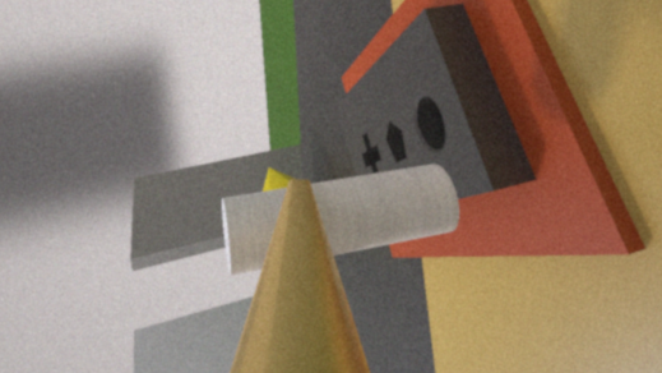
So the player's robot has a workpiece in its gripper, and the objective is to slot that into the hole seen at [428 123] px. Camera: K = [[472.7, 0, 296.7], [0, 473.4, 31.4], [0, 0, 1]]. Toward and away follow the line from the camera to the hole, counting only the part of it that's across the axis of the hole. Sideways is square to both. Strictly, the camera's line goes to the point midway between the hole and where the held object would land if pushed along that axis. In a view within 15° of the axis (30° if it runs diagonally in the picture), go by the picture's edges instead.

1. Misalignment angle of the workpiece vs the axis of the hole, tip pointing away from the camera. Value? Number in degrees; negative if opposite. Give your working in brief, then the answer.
If it were straight, the workpiece would be seen about 62° from end-on
It's seen about 63° from end-on
Its tail end leans 63 - 62 = 1° away from the camera, so its tip points toward the camera
Final answer: -1

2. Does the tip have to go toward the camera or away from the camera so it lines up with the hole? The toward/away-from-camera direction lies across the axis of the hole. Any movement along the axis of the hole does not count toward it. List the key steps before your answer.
Tip at (440, 197), hole at (428, 123)
Gap along the axis ≈ 20.5 mm
Pushed straight in, it lands at (492, 183)
Its miss has a component of 43.2 px toward the camera
Scale that way ≈ 1.41 px/mm
Offset = 43.2 / 1.41 = 30.6 mm
Final answer: Away

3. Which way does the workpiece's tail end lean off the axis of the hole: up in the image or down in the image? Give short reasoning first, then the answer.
Tip at (440, 197)
50 mm back along its center line: (293, 223)
If it were straight, that would be at (296, 234)
The difference has a component of 10.6 px up in the image
At about 3.55 px/mm, that's 10.6 / 3.55 = 3.0 mm
Its tail end leans asin(3.0 / 50) = 3° that way, so its tip points down in the image
Final answer: Up

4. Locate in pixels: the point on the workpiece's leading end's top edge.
(432, 164)

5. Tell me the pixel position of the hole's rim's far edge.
(416, 127)

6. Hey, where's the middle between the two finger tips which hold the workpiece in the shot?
(299, 216)

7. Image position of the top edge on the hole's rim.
(420, 97)

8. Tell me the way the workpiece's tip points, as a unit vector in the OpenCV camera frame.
[0.97, -0.08, 0.24]

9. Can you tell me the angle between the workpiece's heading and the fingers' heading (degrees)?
75 degrees

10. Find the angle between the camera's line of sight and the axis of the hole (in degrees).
61 degrees
